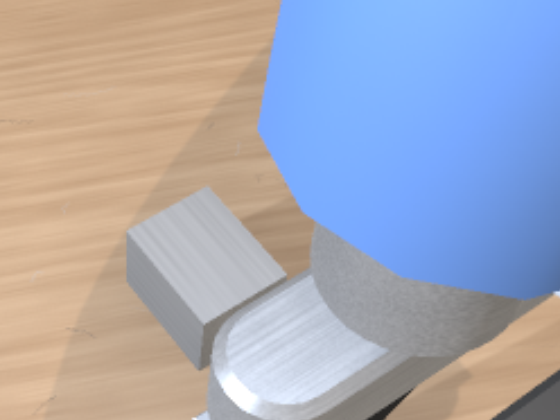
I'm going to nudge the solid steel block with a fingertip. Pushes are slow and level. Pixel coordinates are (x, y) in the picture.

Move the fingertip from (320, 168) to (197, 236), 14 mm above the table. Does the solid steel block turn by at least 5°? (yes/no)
yes
